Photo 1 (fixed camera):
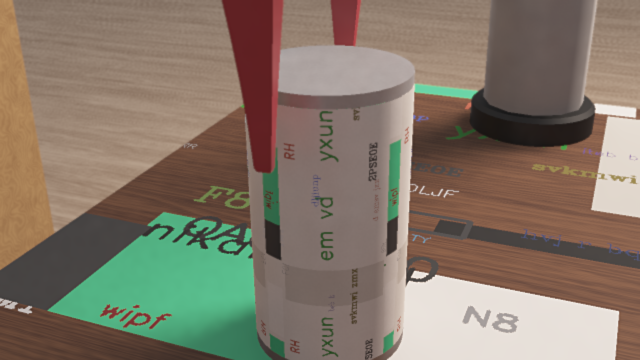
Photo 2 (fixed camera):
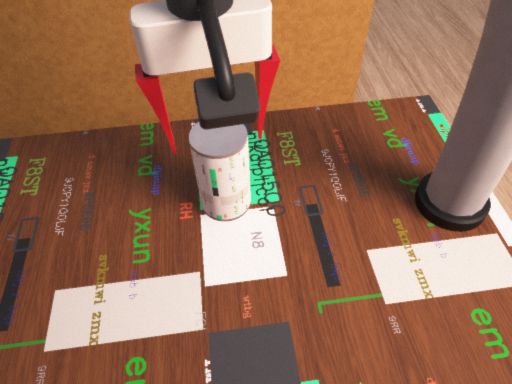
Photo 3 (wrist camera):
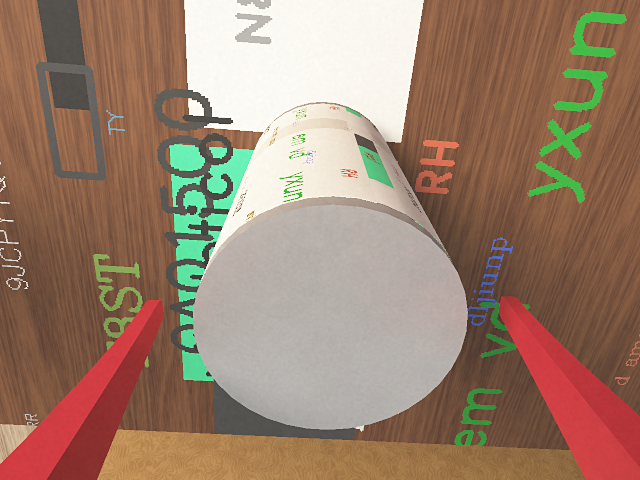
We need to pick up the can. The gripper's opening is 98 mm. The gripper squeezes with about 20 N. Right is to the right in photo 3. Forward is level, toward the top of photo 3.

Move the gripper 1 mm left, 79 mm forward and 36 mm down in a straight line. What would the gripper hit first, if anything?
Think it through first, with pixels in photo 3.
Path of the gripper's tip: (332, 305) to (327, 3)
Height above the table: 100 mm to 64 mm
Nothing is in the way.
Answer: Nothing
